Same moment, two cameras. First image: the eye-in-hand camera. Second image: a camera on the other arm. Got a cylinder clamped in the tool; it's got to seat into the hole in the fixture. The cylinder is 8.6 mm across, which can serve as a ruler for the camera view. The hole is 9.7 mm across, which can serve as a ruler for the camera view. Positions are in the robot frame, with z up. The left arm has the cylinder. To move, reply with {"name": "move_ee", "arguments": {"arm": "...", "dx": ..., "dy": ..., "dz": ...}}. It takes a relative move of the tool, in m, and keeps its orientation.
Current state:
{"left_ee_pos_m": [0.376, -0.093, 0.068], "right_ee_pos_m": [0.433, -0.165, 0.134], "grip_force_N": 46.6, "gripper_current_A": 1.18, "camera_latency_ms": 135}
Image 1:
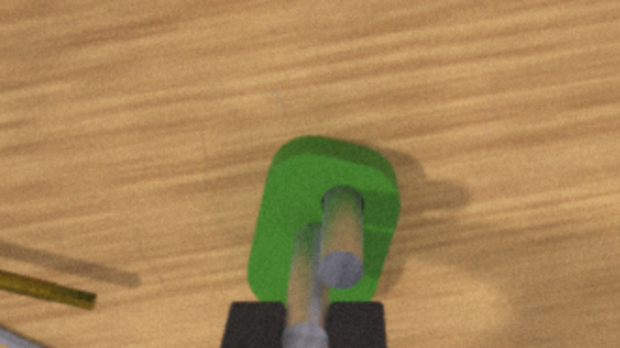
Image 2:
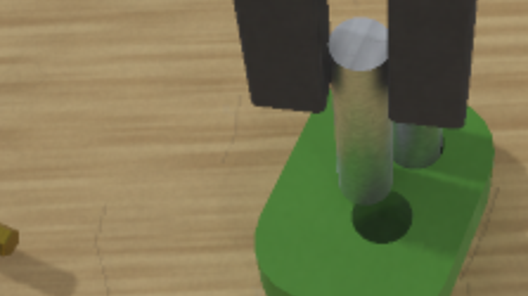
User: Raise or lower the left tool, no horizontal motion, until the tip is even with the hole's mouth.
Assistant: {"name": "move_ee", "arguments": {"arm": "left", "dx": 0.000, "dy": 0.000, "dz": -0.001}}

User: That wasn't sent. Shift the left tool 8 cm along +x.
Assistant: {"name": "move_ee", "arguments": {"arm": "left", "dx": 0.080, "dy": 0.000, "dz": 0.000}}

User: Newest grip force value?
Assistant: 46.6 N
